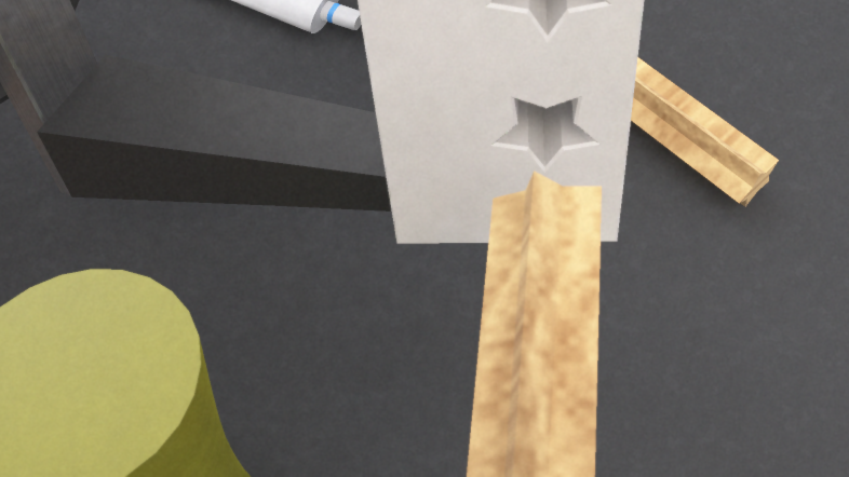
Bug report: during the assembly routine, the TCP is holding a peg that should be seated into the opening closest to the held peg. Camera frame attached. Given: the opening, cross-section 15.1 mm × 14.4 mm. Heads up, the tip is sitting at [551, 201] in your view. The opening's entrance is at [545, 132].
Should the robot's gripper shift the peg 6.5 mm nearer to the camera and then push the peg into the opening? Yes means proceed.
No. That move goes the wrong way. Tilt the peg's rear end 5° to the right and 12° nearer to the camera, pivoting on its tip. Roll it 18° anticlockwise, as seen from its rear end. Move the peg 6.5 mm further from the camera. Then push it straight in.
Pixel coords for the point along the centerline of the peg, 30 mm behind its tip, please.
[538, 430]
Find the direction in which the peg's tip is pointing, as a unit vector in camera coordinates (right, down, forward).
[0.07, -0.85, 0.52]
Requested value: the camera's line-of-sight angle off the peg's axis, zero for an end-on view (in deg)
60°
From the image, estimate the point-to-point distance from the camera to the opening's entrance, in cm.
13.7 cm
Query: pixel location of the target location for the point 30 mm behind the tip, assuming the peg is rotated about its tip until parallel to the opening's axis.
[560, 408]
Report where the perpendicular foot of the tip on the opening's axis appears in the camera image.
[549, 233]
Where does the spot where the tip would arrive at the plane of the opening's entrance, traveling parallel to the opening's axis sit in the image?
[546, 99]
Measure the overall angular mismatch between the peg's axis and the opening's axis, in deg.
13°
